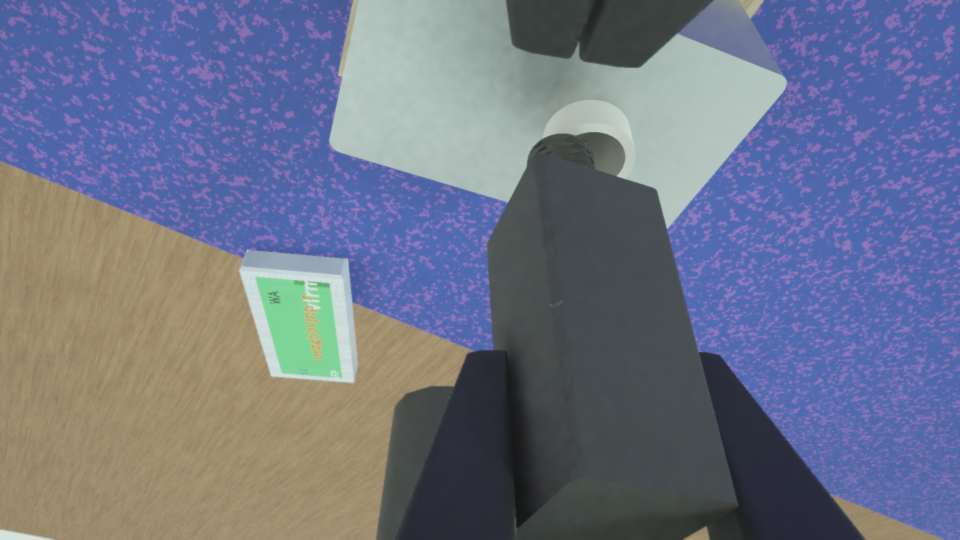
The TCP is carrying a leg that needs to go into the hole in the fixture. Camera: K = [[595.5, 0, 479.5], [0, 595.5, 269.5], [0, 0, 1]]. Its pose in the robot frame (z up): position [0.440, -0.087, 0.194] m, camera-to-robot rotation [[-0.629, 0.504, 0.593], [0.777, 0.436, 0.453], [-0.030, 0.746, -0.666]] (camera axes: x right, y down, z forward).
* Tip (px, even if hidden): (559, 159)
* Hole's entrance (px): (589, 161)
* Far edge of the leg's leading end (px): (562, 183)
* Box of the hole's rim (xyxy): [554, 131, 625, 188]
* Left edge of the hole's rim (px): (554, 166)
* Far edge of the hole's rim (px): (592, 187)
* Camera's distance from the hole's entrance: 15.0 cm
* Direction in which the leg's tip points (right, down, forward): [0.00, -0.73, 0.68]
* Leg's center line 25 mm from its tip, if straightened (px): (566, 233)
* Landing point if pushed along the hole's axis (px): (558, 152)

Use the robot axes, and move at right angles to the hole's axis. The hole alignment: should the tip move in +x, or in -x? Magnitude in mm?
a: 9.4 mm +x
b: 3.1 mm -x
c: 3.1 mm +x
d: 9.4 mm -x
b

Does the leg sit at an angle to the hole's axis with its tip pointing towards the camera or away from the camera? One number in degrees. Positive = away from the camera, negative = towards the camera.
+1

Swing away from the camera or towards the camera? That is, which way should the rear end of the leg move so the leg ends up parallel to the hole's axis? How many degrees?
1 deg away

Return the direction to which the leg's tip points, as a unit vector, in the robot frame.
[0.04, -0.01, -1.00]

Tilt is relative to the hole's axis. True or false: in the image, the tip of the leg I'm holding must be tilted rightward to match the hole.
True

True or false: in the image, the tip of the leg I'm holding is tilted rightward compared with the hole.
False

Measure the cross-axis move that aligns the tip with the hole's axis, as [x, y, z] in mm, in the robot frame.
[-3.1, 7.5, 0.0]

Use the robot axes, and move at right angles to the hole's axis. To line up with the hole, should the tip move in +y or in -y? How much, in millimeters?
7.5 mm +y

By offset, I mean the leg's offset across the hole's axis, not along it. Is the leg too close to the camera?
Yes.

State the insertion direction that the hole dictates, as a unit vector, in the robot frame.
[0.00, 0.00, -1.00]

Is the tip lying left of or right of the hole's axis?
Left

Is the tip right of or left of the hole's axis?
Left
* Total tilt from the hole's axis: 2 deg
